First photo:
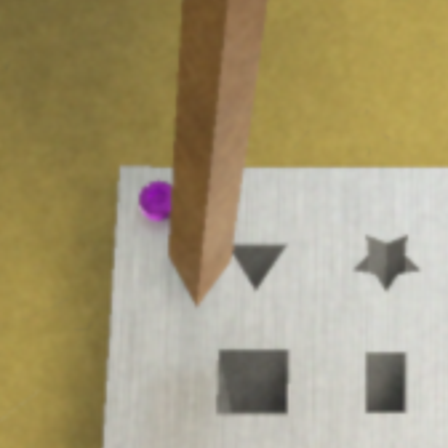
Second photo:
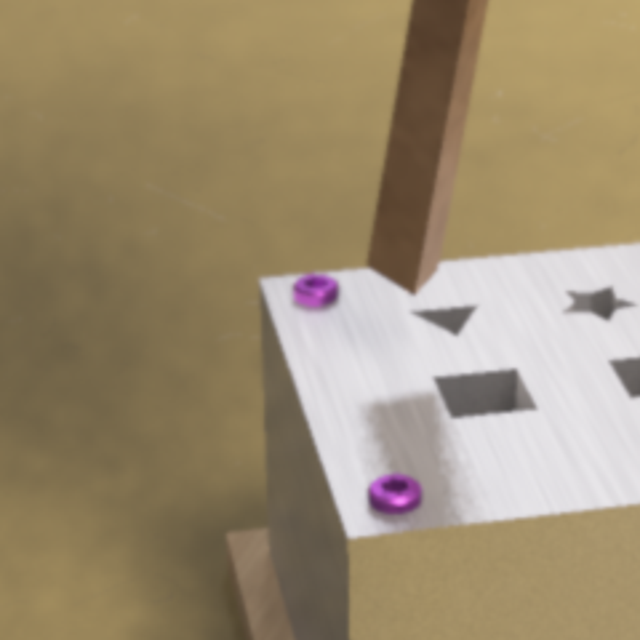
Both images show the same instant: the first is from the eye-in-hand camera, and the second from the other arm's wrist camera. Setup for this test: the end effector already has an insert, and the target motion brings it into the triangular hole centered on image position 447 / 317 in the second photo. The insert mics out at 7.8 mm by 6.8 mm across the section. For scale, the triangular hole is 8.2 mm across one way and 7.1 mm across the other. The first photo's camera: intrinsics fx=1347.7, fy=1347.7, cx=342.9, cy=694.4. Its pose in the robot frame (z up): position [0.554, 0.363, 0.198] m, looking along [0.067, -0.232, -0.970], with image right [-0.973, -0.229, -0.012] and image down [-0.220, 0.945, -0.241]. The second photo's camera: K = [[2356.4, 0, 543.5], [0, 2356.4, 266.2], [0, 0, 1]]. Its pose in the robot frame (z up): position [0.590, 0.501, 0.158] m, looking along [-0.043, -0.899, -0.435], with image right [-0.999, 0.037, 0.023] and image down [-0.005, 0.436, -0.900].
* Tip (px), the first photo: (198,276)
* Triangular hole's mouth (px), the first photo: (256,259)
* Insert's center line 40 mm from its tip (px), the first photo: (220,50)
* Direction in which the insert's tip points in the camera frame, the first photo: [-0.16, 0.24, 0.96]
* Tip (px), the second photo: (405,280)
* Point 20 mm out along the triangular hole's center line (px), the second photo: (448,149)
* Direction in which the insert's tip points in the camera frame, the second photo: [-0.19, 0.90, 0.39]
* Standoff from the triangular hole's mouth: 9.1 mm
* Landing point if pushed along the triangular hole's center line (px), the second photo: (406,356)
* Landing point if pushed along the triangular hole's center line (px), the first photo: (206,314)
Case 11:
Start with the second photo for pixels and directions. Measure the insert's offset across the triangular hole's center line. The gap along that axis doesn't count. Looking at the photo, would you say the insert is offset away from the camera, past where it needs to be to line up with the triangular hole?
No
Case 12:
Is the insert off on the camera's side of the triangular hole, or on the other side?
the camera's side
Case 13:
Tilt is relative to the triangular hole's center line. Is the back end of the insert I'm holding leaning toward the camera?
No.
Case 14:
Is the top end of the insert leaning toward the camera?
No
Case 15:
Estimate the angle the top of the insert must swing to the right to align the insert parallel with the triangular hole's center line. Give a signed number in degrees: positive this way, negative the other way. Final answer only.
-10
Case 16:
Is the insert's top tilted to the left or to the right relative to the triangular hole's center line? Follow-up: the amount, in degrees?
Right, 10 deg
